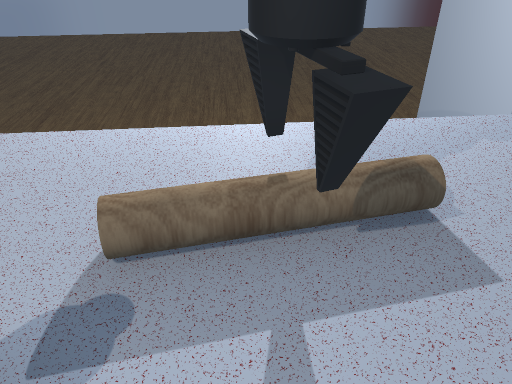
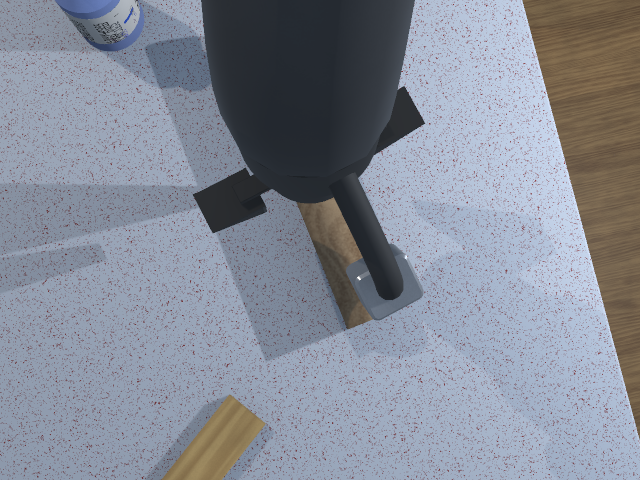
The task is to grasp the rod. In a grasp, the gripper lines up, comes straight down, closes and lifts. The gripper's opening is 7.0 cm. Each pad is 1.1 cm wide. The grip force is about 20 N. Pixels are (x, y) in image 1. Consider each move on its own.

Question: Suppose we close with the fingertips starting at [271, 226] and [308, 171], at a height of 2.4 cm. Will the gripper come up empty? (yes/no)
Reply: yes

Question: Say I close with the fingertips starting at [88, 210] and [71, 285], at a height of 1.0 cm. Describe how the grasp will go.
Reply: The fingers miss it, and close on air.

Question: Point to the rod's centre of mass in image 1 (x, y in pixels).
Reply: [279, 202]

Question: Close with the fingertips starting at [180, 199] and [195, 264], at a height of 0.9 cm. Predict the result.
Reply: It's held firmly, and lifts cleanly.

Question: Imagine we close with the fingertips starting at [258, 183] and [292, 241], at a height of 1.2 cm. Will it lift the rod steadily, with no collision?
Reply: Yes

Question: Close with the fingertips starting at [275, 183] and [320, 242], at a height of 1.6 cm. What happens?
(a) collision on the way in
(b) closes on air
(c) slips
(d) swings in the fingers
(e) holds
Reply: e

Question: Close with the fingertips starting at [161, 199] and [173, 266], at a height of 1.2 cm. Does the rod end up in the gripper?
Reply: Yes.

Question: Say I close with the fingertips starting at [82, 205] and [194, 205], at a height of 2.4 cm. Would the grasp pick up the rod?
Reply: No

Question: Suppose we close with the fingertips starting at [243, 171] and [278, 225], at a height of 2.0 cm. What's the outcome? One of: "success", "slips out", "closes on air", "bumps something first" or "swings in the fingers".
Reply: success

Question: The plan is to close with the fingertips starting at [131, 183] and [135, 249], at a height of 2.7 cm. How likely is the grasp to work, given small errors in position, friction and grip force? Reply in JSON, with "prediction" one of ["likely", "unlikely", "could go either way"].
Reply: {"prediction": "could go either way"}
